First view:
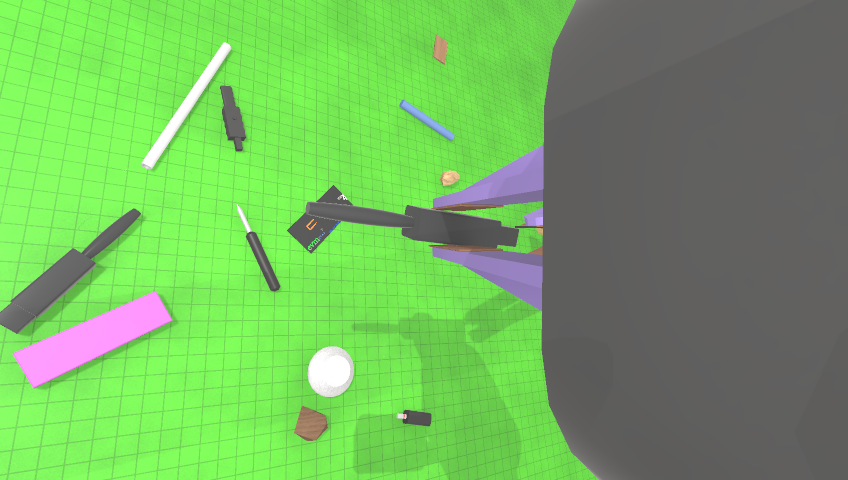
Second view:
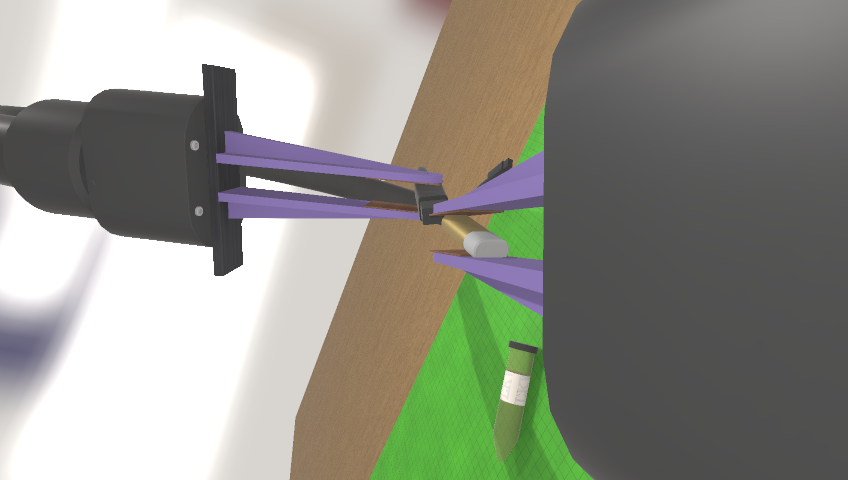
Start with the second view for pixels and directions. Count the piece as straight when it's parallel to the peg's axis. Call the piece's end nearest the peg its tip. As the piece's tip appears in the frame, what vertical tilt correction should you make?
Tip tilted up
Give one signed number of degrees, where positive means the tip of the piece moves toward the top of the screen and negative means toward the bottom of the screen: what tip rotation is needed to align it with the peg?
6
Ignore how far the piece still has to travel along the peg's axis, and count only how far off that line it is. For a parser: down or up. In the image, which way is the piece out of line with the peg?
down
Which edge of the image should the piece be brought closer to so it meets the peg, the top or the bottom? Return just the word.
top
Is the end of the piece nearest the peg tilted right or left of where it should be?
left
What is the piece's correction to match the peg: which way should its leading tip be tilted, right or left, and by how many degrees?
Right, 10 degrees
